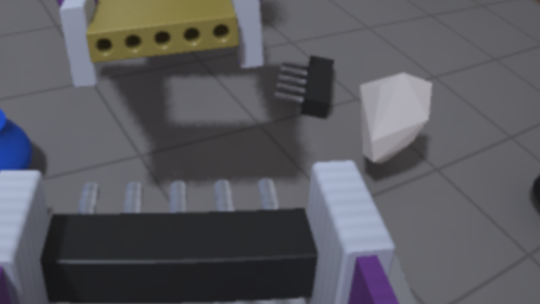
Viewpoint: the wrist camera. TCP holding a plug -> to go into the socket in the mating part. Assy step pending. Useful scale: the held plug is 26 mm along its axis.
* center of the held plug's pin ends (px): (178, 188)
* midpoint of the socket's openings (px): (162, 39)
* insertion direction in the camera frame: [0.00, -0.39, 0.92]
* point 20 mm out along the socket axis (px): (162, 68)
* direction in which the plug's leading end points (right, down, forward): [0.01, -0.39, 0.92]
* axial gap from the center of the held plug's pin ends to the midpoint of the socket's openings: 63.4 mm
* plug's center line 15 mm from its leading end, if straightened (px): (179, 238)
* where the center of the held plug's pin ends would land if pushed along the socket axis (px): (174, 59)
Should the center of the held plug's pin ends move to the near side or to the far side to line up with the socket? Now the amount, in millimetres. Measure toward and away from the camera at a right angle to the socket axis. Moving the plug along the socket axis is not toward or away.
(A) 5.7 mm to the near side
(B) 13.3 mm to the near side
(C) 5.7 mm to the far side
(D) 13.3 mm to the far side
A
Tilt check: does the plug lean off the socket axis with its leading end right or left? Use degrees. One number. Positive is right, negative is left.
1
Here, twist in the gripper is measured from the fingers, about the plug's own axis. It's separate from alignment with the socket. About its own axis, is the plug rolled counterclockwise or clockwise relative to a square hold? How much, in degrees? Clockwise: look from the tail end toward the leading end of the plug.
0 deg
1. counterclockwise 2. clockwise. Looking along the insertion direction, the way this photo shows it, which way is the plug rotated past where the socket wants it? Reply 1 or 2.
2
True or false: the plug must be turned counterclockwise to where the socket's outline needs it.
True
